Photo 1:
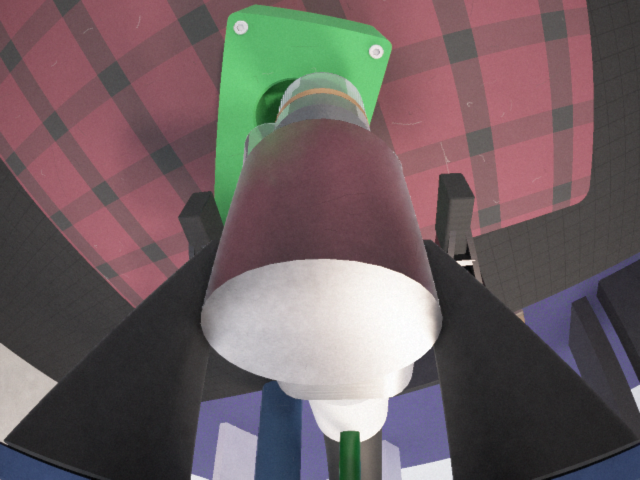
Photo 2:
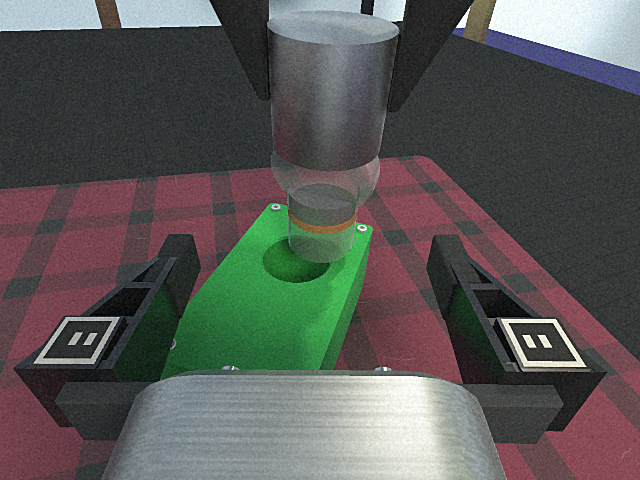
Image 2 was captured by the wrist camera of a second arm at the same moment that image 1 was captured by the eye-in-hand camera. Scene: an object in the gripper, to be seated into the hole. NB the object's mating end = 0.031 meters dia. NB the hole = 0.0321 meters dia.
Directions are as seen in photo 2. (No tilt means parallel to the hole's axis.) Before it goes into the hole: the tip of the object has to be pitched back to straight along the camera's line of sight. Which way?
Toward the lens
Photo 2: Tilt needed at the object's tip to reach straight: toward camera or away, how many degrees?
Toward, 3°
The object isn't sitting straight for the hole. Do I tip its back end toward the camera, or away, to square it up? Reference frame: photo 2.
Away
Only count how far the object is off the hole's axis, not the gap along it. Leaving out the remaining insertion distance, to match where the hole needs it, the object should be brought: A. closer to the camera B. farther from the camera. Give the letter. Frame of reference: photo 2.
A
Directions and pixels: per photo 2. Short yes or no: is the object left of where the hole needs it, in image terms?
No
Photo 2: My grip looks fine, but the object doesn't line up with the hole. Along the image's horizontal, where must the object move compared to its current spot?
To the left of it.
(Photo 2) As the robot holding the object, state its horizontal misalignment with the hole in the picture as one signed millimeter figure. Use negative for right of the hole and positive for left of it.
-11 mm
